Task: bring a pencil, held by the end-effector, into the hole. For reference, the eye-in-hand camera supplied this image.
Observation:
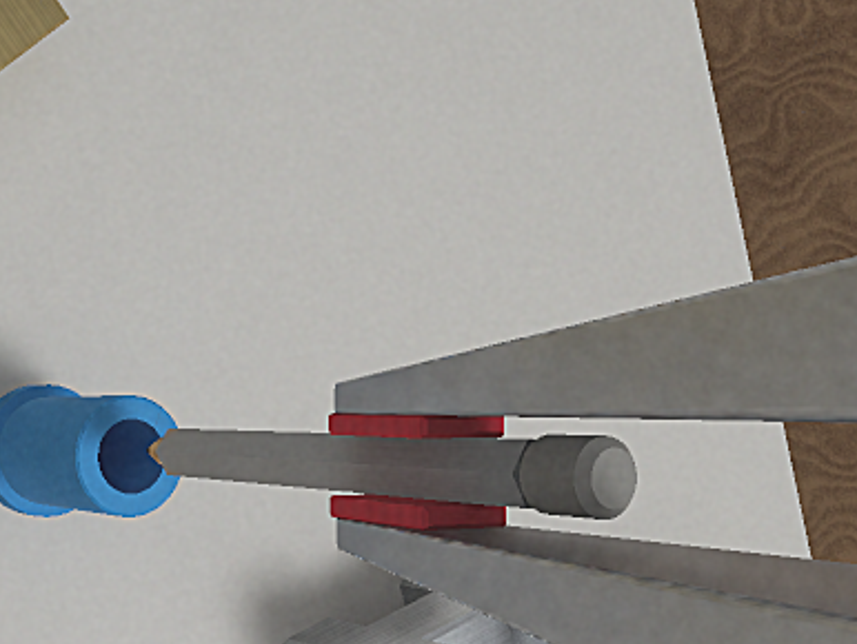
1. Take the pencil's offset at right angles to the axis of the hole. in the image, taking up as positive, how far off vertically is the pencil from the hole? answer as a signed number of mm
+1.0 mm

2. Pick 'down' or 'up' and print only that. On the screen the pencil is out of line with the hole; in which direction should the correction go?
down
